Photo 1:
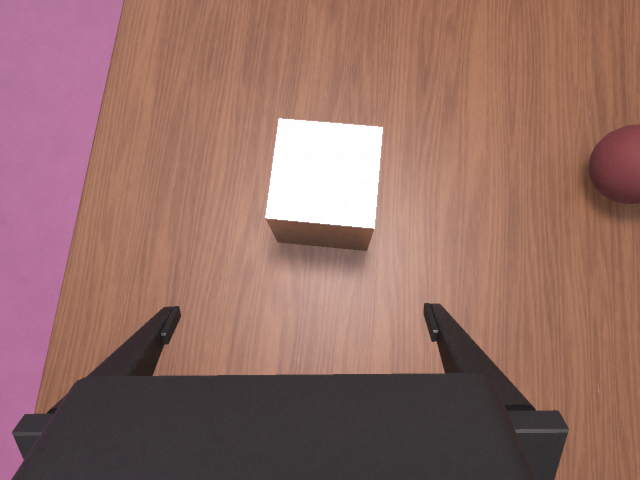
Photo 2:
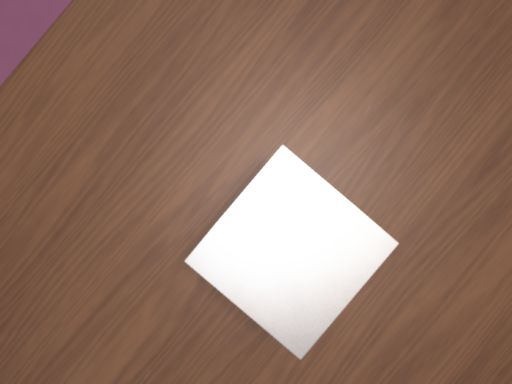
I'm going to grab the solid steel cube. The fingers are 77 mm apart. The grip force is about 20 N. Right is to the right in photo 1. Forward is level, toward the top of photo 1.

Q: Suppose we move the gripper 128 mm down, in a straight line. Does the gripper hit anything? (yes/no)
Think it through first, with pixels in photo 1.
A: Path of the gripper's tip: (301, 309) to (315, 329)
Height above the table: 150 mm to 21 mm
Nothing is in the way.
Answer: no

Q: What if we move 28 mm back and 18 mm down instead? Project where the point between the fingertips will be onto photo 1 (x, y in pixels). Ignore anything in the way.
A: (303, 397)

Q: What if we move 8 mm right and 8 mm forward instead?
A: (325, 285)
